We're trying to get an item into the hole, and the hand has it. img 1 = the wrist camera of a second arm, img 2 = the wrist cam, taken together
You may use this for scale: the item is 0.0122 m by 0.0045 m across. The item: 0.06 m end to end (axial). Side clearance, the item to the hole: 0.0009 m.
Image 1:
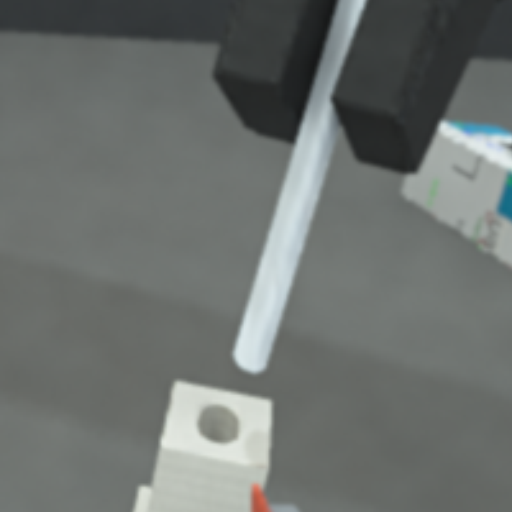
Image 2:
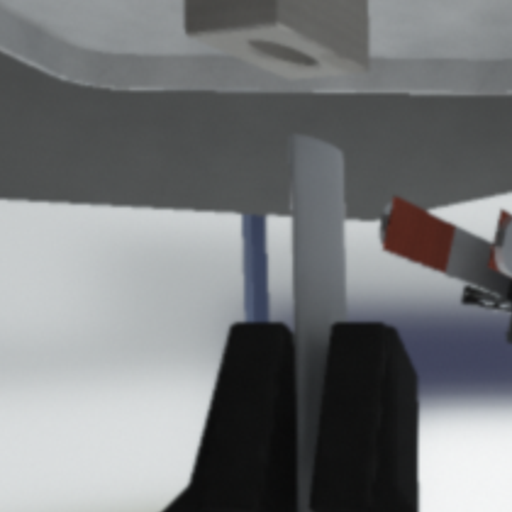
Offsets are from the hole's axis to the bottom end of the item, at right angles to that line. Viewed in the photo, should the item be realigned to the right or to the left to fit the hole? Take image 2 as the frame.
Left
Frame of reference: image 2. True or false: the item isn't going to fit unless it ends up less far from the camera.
True
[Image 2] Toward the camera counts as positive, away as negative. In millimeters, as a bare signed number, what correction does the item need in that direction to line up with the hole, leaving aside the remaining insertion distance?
2.7
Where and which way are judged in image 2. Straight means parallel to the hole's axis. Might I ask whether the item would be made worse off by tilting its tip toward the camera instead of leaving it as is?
No
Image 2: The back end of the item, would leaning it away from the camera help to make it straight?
Yes
